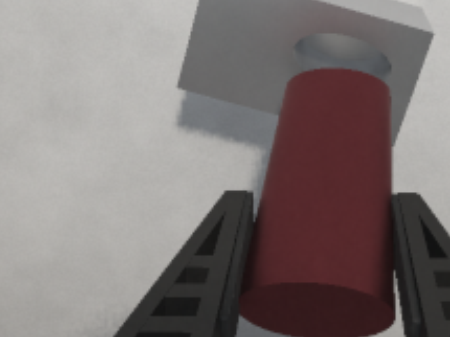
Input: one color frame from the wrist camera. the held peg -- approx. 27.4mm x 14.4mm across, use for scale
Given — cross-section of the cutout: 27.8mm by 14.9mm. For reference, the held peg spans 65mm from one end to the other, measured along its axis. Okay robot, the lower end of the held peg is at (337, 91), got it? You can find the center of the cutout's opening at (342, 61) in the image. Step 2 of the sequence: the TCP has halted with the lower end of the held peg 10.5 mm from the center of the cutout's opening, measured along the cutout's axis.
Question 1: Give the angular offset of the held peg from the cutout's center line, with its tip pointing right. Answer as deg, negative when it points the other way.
5

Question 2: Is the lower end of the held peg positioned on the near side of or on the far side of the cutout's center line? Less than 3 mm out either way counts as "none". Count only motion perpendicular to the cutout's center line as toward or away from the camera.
Far side

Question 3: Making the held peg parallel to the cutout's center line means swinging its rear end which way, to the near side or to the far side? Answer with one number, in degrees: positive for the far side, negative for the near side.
-11

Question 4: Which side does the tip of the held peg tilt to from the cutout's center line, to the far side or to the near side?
Near side

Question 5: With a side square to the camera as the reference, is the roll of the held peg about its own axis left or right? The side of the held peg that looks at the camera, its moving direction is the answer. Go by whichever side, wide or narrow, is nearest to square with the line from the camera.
Left

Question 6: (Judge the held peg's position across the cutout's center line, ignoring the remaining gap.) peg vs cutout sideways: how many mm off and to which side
2 mm, left

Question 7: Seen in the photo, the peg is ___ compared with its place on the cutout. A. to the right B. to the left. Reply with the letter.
B

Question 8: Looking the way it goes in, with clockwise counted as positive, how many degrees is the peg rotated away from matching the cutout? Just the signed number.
-16
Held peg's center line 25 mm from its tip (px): (331, 156)
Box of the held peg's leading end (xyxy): [286, 68, 390, 114]
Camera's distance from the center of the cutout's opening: 17.9 cm
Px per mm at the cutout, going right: 3.7
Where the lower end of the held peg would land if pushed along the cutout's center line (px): (337, 75)
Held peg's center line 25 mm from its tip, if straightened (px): (339, 138)
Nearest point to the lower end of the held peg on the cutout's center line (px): (343, 76)
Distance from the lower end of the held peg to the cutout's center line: 4 mm
